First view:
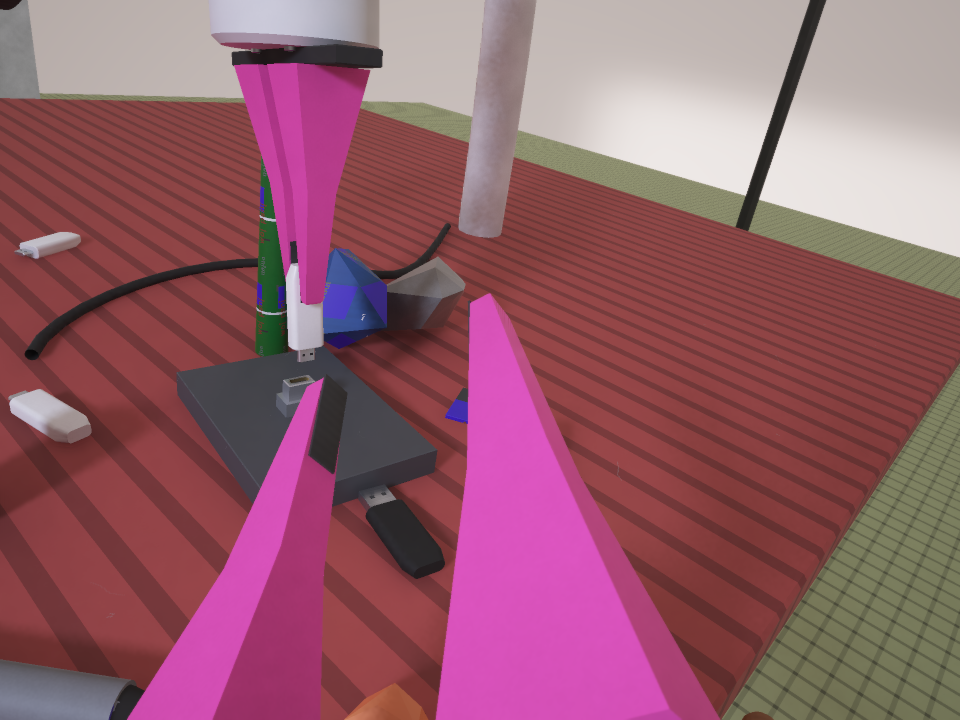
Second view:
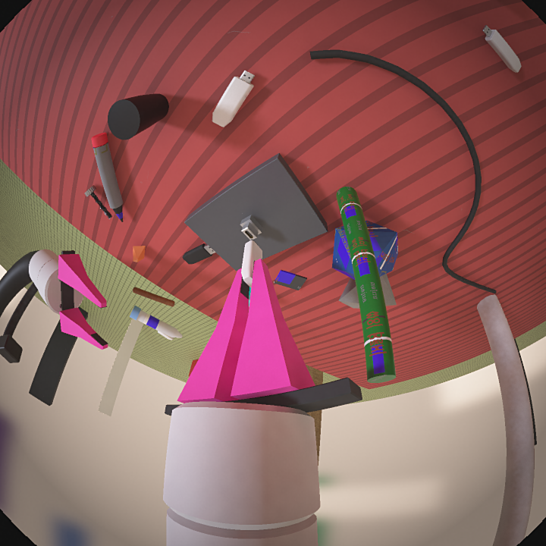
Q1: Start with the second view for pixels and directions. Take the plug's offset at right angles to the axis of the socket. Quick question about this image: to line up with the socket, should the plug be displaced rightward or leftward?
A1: It should be displaced leftward.
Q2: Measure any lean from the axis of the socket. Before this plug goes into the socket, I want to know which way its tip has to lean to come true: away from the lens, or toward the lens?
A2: Toward the lens
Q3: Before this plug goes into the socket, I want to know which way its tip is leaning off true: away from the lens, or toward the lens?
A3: Away from the lens
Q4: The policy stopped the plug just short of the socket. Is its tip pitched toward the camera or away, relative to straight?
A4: Its tip is pitched away from the camera.
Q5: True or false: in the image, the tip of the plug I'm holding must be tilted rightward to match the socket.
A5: True
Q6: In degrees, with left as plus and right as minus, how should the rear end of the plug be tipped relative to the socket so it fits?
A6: +6°
